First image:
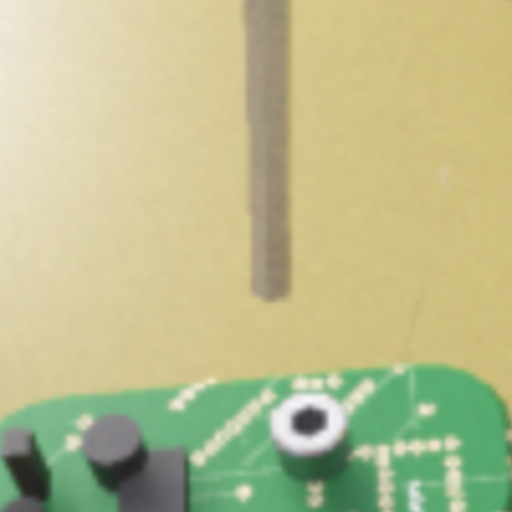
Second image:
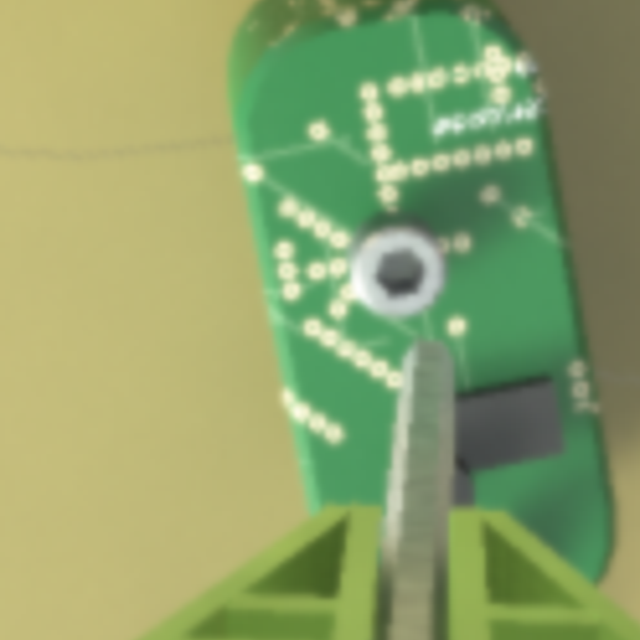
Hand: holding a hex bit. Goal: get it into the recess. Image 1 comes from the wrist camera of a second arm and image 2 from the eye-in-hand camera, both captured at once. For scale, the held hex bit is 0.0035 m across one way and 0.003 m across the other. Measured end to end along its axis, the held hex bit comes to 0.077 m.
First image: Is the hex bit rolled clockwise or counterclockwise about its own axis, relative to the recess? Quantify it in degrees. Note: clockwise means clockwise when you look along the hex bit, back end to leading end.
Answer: 12.0 degrees clockwise
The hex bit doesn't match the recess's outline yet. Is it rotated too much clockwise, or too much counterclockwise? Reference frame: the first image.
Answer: It's rotated too much clockwise.
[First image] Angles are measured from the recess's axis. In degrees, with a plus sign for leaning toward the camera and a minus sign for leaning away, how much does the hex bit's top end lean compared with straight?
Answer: -4.4°
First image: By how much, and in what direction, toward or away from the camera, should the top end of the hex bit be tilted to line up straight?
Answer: 4.4° toward the camera
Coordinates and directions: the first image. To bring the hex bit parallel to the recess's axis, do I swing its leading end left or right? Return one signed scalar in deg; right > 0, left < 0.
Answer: 8.5
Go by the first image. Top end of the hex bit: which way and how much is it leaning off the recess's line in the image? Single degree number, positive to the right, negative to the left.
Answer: 8.5°
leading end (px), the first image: [272, 290]
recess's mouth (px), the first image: [308, 421]
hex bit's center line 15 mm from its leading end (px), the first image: [270, 149]
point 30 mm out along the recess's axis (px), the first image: [258, 199]
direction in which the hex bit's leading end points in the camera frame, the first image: [-0.13, 0.66, 0.74]
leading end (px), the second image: [429, 361]
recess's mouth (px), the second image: [400, 273]
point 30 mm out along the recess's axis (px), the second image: [447, 407]
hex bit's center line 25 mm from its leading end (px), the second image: [423, 448]
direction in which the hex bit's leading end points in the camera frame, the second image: [0.05, -0.08, 1.00]
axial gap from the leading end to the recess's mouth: 19.0 mm
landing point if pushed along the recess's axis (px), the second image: [401, 280]
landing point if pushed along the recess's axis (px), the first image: [302, 421]
